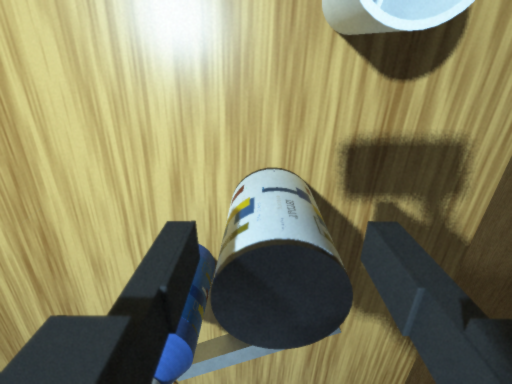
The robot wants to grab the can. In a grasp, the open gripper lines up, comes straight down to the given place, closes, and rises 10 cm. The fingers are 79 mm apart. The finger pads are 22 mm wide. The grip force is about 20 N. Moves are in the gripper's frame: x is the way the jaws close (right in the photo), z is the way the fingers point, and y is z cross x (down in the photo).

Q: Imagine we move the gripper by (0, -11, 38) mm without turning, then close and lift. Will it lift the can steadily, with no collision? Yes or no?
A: No

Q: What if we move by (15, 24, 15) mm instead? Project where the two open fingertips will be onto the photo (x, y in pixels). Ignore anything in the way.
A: (233, 259) and (372, 260)

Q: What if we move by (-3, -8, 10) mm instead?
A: (195, 214) and (352, 215)

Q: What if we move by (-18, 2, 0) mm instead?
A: (161, 243) and (325, 244)

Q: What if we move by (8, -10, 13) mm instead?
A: (216, 207) and (372, 207)

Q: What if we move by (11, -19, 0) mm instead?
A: (218, 205) and (395, 205)

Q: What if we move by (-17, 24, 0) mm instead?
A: (169, 278) and (321, 278)

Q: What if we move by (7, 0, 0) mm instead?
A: (212, 239) and (378, 240)

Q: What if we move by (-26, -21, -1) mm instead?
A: (134, 201) and (312, 201)
